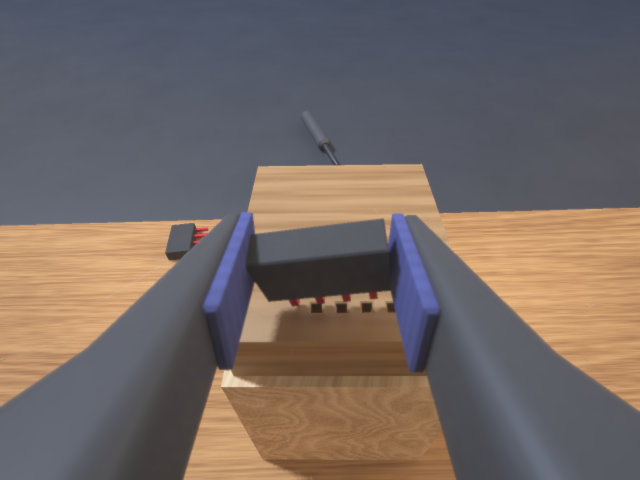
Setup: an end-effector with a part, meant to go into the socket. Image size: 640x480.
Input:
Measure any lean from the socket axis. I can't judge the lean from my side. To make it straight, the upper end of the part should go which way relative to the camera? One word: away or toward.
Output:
away

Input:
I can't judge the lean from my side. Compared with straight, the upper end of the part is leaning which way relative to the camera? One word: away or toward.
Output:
toward

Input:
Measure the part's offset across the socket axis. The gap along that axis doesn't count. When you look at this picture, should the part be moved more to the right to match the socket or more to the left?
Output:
right

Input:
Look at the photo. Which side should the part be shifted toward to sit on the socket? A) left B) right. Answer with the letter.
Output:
B

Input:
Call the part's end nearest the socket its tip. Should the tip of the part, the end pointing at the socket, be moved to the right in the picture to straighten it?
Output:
No

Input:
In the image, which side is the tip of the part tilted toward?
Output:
Right

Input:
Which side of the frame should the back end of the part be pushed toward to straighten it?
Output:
Right
